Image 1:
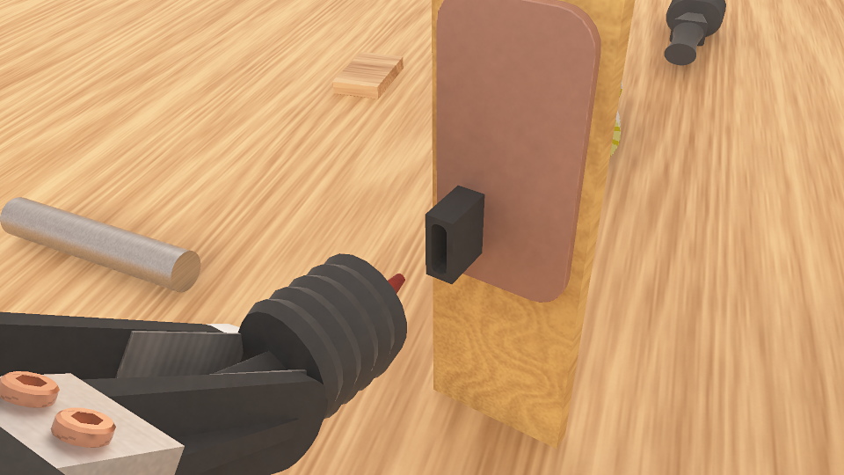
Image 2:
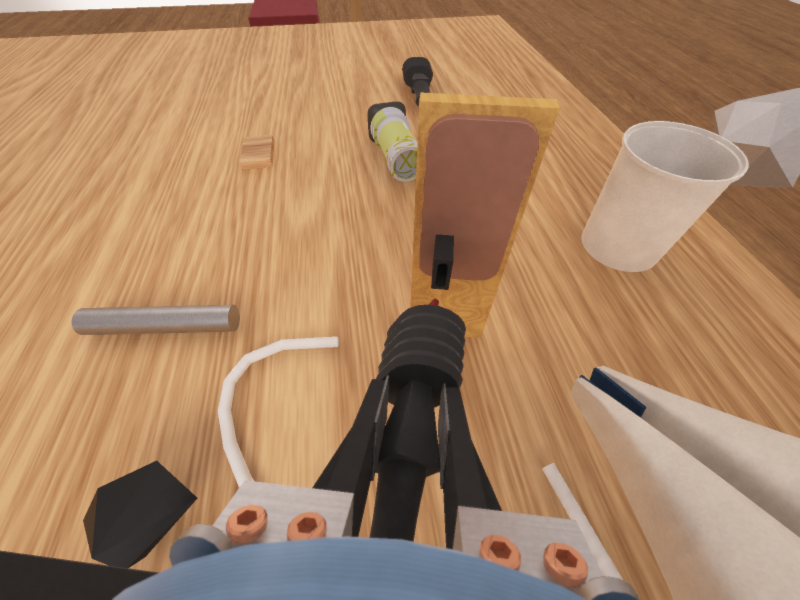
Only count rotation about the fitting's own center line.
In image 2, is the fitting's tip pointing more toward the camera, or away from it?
Away
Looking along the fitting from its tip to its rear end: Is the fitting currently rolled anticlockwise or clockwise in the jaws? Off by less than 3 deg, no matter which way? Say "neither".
Anticlockwise
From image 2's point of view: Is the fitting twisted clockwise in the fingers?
Yes
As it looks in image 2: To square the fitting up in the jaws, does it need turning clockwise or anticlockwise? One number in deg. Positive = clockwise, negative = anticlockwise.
-26
